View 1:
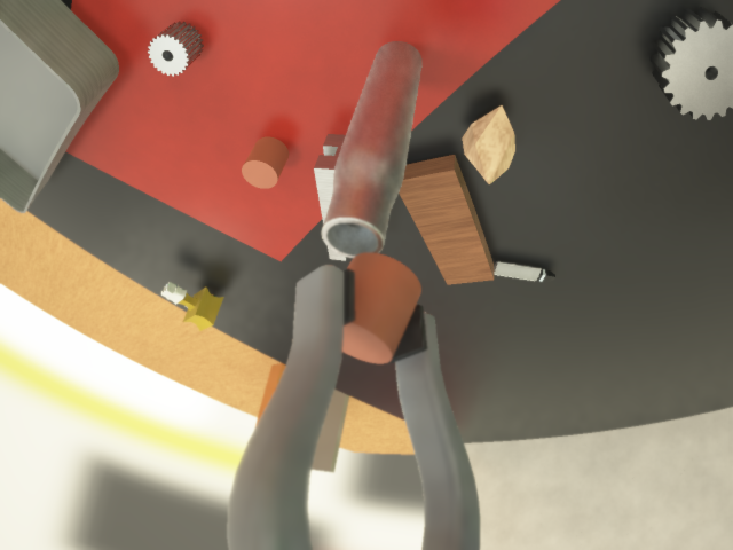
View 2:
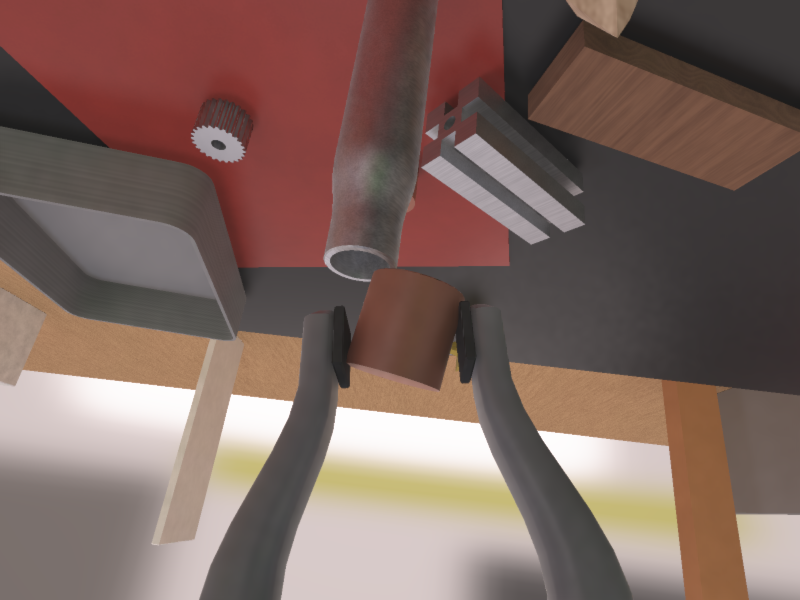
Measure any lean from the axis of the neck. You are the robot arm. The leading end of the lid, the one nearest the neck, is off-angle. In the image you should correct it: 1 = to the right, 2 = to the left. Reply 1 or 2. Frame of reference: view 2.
2
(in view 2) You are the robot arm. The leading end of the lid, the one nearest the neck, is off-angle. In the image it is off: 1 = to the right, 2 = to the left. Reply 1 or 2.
1
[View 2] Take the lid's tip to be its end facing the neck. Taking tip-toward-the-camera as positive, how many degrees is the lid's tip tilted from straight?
11.1 degrees
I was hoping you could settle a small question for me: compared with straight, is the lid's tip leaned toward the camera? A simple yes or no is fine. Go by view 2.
Yes
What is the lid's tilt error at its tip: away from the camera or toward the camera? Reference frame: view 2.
The tip is off by 11.1° toward the camera.
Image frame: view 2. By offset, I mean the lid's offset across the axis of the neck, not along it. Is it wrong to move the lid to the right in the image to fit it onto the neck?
Yes
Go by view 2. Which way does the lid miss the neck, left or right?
right
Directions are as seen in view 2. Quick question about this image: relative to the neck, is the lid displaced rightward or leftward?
It's displaced rightward.
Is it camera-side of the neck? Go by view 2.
Yes.
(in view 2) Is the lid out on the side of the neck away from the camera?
No
